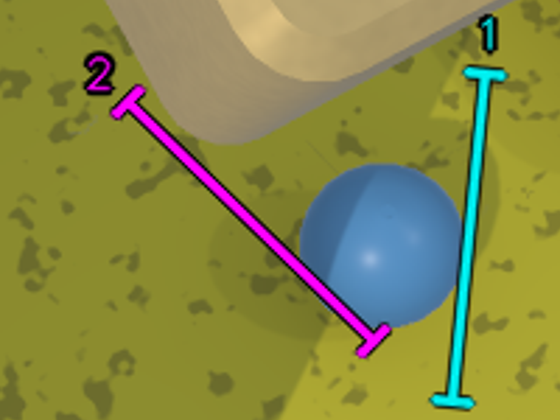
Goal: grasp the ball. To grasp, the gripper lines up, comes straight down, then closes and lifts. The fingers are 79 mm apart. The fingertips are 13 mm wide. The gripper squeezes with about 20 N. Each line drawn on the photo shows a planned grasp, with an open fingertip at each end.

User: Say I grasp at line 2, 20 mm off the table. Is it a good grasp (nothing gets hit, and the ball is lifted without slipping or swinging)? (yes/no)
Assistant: no
